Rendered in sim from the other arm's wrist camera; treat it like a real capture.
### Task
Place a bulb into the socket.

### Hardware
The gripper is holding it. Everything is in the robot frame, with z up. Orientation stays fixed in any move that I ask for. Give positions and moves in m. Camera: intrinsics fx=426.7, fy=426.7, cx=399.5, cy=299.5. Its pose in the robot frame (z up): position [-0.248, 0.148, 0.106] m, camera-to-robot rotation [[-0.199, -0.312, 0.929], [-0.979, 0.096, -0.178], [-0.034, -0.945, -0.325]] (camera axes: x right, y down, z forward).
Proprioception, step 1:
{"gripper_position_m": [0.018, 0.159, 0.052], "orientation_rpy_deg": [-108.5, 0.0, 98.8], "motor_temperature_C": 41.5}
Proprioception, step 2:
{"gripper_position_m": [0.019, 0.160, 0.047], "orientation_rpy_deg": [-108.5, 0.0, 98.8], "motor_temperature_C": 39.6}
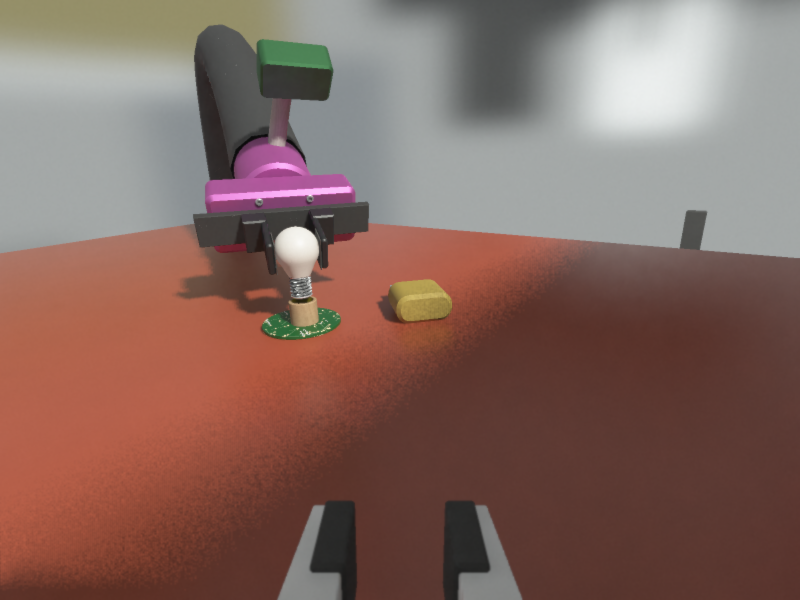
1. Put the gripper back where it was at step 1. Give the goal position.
[0.018, 0.159, 0.052]
